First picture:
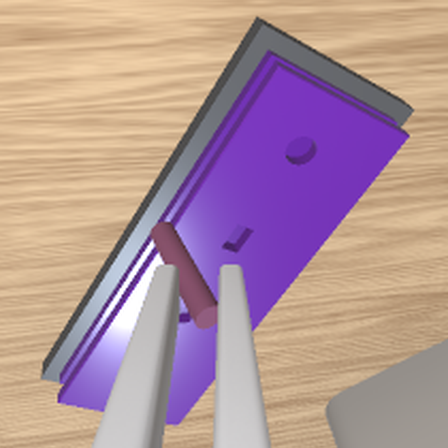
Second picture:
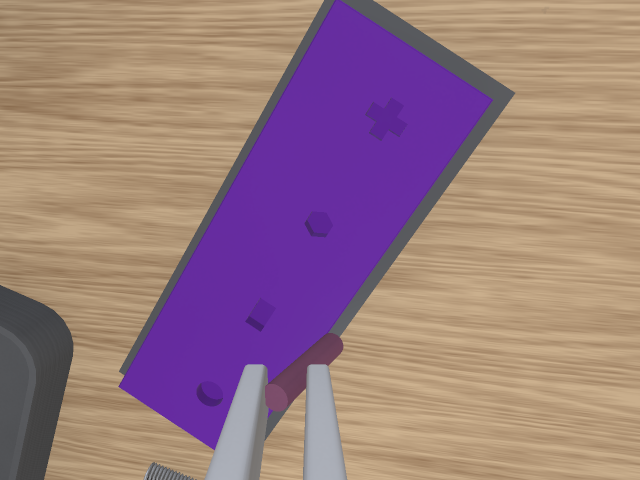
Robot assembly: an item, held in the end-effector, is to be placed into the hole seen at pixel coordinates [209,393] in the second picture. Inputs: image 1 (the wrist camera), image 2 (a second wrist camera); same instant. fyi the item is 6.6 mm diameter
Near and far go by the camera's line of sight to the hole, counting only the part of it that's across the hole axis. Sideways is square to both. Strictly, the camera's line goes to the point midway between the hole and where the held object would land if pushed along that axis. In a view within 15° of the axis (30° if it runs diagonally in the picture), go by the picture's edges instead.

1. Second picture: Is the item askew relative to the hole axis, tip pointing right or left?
Right
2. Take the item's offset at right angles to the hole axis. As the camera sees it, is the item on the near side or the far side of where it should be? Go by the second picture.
the near side
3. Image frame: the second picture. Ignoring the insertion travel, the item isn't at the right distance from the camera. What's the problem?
It's too close to the camera.
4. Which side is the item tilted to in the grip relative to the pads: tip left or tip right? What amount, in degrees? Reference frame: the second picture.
Right, 26°
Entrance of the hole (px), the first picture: (301, 151)
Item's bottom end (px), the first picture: (162, 231)
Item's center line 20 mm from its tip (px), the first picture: (190, 283)
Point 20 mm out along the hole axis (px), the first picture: (326, 196)
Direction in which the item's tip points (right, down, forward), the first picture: [-0.43, -0.48, 0.76]
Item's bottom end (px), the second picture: (332, 344)
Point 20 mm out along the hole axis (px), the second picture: (180, 435)
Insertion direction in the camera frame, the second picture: [0.18, -0.26, 0.95]
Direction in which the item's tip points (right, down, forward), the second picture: [0.43, -0.21, 0.88]
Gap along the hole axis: 1 mm
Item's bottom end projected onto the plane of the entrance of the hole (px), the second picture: (332, 342)
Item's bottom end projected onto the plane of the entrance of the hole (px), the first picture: (161, 229)
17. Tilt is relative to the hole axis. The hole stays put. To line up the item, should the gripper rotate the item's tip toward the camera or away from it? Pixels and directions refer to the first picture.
Rotate the tip 6° away from the camera.
